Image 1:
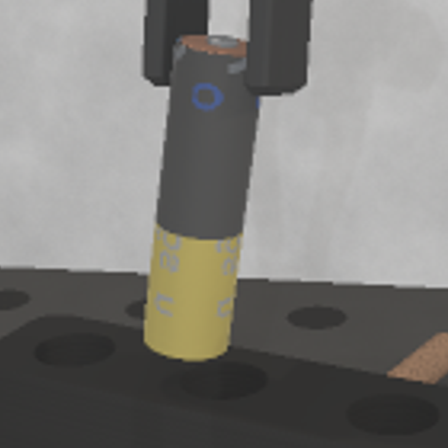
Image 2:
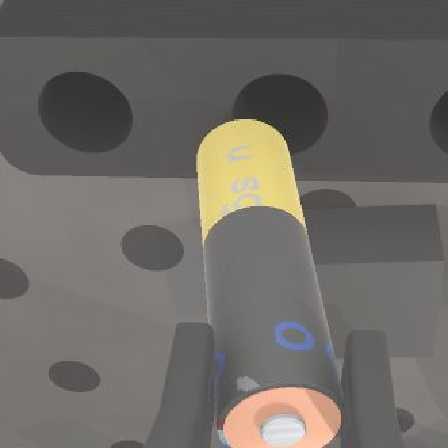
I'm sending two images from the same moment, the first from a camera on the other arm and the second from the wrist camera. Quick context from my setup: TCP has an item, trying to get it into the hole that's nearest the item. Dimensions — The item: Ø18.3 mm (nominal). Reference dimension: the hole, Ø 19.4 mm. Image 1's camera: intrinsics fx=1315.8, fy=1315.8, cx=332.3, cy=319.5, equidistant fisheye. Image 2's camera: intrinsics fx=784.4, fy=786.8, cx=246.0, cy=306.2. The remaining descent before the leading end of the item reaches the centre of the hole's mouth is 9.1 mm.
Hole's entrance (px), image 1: (223, 380)
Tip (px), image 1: (185, 342)
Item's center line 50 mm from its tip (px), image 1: (212, 116)
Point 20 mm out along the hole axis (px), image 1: (220, 293)
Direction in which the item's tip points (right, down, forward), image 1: [-0.15, 0.91, 0.39]
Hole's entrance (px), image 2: (279, 116)
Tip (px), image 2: (242, 159)
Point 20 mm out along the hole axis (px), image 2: (276, 180)
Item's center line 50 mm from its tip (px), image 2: (270, 346)
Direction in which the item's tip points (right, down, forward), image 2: [-0.09, -0.70, 0.71]
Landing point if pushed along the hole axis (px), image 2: (245, 131)
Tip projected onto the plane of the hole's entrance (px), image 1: (187, 380)
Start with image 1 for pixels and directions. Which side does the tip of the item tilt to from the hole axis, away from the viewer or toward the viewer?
Away
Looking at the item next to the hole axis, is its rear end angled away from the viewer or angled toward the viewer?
Toward
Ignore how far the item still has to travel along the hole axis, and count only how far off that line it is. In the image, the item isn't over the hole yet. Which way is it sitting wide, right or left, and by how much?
Left, 7.9 mm
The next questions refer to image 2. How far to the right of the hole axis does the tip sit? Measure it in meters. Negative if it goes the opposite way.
-0.0067
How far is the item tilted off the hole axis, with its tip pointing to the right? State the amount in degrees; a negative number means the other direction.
-8
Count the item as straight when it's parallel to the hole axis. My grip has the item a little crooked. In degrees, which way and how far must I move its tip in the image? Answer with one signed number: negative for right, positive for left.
-8°
